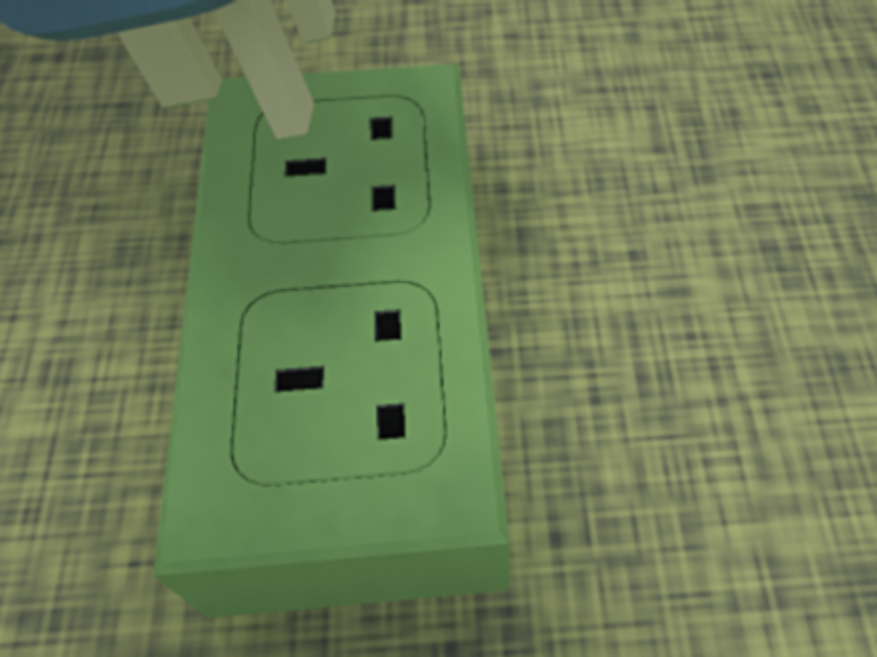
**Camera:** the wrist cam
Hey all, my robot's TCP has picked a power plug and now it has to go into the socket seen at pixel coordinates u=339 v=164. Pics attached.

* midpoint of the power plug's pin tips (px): (244, 87)
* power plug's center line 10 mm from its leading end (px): (206, 12)
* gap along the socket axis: 51.4 mm
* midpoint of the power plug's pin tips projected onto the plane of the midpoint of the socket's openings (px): (325, 322)
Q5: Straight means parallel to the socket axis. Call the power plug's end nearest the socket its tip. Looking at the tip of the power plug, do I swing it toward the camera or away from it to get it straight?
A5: Away
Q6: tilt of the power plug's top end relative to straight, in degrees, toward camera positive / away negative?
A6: -8°
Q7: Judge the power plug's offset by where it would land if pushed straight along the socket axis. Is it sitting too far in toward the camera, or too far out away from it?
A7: Too far in toward the camera
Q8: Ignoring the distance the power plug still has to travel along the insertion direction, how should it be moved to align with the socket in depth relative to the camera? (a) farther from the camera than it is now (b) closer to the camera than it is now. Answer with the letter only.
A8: a
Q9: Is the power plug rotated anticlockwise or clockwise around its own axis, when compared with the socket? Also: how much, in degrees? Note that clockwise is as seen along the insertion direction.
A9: 6° clockwise
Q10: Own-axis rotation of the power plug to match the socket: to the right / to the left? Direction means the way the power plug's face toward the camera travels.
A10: right
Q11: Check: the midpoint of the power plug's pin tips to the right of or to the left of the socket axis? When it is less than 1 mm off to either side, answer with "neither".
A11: left
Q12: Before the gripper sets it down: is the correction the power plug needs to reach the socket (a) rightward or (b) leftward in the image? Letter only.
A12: a
